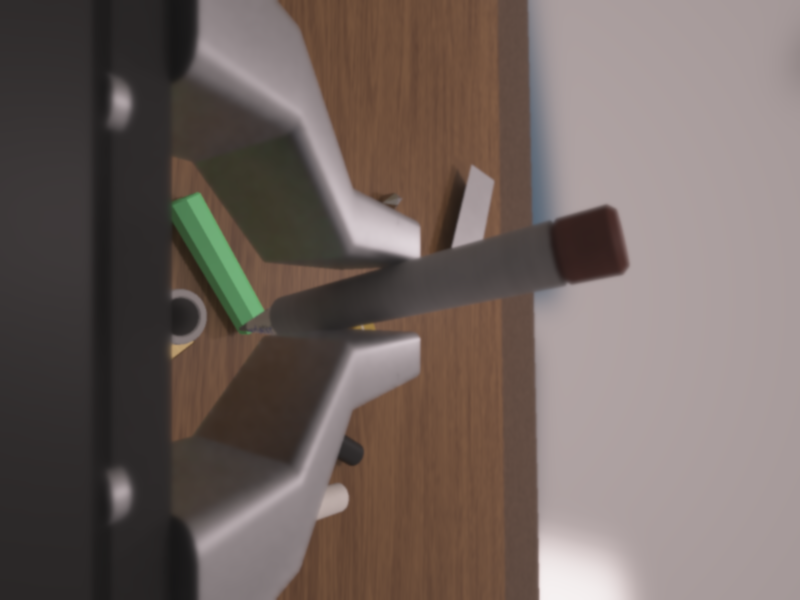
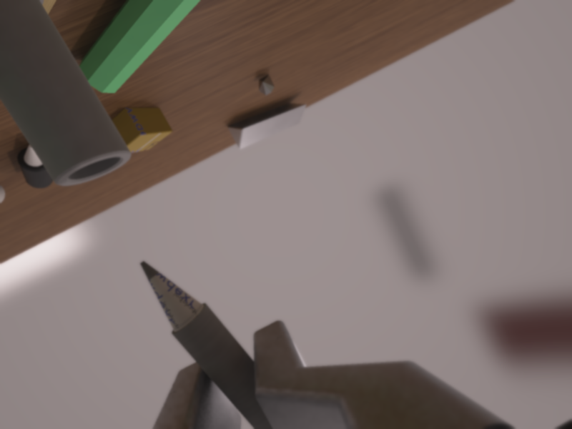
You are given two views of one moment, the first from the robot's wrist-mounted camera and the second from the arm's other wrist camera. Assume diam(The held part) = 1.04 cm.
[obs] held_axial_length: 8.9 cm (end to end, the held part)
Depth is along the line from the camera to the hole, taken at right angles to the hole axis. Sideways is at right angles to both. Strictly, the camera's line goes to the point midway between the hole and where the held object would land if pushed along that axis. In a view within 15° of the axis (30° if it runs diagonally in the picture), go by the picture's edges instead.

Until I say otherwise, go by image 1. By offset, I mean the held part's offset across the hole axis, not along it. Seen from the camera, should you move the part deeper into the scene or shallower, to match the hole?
Shallower
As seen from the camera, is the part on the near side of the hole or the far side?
far
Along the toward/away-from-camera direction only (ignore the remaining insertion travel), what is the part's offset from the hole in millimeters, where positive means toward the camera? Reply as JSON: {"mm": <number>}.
{"mm": -2.8}
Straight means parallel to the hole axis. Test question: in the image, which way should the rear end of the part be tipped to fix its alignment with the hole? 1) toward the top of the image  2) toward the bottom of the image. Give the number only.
2
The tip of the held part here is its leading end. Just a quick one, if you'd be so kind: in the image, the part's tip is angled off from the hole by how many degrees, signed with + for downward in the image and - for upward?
+8°
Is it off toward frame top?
No
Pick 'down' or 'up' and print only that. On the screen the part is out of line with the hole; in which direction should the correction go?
up
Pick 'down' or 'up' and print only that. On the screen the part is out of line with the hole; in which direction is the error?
down
